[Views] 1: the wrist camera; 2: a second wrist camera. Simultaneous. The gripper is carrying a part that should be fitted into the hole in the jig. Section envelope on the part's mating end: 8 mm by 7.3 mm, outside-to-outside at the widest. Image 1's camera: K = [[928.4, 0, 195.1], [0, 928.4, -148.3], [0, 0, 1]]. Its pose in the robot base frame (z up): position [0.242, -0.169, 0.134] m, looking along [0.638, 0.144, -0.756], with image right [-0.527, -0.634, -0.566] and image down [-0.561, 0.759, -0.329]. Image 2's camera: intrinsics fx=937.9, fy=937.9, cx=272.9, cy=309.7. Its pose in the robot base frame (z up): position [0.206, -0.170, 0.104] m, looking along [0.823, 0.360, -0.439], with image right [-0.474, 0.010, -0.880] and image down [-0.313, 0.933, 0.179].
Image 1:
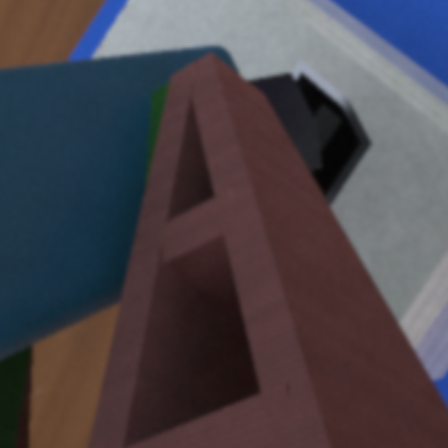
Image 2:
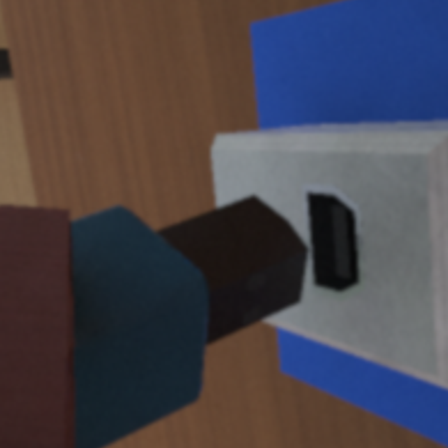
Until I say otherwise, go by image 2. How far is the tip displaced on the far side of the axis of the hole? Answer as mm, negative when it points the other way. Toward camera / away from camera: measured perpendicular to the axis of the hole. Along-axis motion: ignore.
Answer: 0.0
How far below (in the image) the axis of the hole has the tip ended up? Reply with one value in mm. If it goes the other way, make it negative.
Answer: 0.0
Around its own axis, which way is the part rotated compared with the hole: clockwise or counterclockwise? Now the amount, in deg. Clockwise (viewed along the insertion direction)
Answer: Clockwise, 29°
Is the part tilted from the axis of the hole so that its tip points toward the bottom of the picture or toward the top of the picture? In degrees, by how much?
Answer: Up, 11°
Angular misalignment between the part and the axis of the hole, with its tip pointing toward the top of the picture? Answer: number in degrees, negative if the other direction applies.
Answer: 11
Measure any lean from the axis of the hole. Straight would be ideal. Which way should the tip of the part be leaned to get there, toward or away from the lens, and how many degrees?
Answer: Toward the lens, 8°
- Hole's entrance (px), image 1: (306, 142)
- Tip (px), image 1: (274, 136)
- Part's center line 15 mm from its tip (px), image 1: (169, 167)
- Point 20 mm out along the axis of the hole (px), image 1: (167, 115)
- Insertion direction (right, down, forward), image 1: [0.57, 0.33, 0.76]
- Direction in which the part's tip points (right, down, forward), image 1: [0.53, 0.12, 0.84]
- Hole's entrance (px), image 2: (333, 243)
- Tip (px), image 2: (279, 253)
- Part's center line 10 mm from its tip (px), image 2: (183, 293)
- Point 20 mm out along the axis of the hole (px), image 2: (117, 280)
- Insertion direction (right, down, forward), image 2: [0.88, -0.18, 0.44]
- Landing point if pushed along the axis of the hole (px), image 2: (333, 243)
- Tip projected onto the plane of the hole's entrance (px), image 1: (306, 142)
